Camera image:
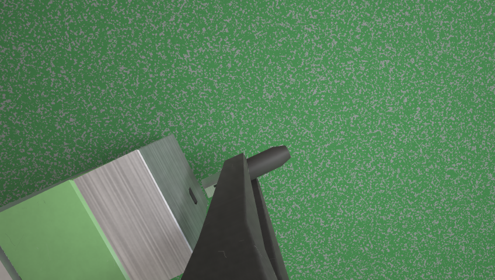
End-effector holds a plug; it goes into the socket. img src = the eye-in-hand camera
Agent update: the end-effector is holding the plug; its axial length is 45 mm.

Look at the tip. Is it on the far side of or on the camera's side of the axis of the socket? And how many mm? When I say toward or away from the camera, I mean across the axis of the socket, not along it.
Hard to tell from this view: probably between 9.0 mm to the camera's side and 1.0 mm to the far side. A closer look or another angle would help.

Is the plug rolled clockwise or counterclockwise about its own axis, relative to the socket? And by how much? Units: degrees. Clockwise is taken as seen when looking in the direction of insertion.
Hard to tell from this view: somewhere between 1° clockwise and 28° counterclockwise. A closer look or another angle would help.
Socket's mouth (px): x=192, y=196
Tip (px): x=205, y=189
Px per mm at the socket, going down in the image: 2.0
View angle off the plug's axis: 83°
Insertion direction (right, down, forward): [-0.90, 0.43, -0.05]
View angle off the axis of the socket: 78°

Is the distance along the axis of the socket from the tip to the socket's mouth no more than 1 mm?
No
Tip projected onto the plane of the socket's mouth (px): x=192, y=196
